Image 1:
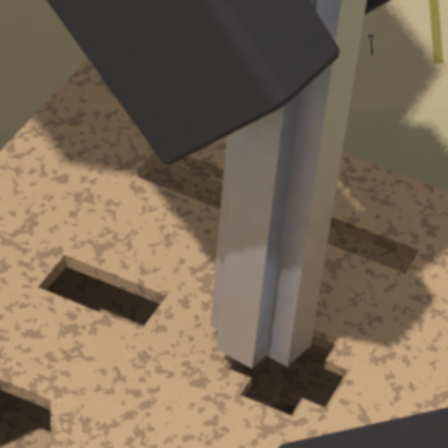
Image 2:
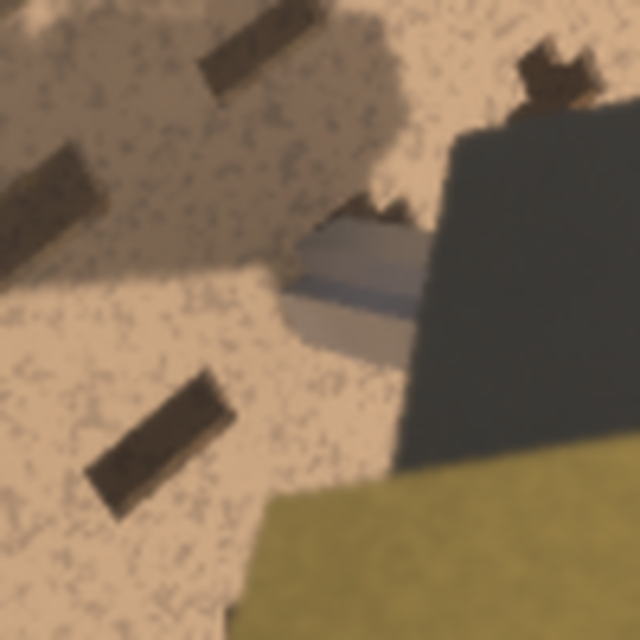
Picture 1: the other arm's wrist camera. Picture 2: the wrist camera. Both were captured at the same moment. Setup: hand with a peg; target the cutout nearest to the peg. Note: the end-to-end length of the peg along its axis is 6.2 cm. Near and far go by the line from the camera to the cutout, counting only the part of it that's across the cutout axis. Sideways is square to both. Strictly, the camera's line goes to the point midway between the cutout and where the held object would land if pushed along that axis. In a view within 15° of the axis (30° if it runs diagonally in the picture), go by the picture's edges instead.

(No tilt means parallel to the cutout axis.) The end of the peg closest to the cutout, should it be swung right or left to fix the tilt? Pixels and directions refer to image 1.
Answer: It should be swung right.
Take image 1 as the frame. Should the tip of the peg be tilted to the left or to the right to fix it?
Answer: The tip should be tilted to the right.
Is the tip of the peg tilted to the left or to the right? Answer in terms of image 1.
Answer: The tip is tilted to the left.
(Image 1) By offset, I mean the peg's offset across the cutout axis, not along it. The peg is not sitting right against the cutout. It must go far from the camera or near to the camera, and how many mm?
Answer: Near to the camera, by 3.2 mm.
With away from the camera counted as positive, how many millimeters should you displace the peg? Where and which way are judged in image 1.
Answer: -3.2 mm
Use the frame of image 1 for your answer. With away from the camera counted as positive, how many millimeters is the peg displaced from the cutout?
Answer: 3.2 mm
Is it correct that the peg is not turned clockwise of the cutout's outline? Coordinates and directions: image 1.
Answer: No
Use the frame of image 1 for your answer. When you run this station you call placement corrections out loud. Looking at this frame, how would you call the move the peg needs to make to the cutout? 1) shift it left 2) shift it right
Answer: 2
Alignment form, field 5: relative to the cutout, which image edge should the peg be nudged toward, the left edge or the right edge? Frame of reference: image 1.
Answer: Right edge
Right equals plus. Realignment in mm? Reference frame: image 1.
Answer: 3.9 mm
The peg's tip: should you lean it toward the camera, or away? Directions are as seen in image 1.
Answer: away
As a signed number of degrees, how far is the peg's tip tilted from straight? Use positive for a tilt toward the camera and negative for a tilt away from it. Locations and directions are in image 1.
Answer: +8°
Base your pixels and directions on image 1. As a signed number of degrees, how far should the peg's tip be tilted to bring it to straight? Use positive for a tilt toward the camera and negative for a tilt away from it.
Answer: -8°
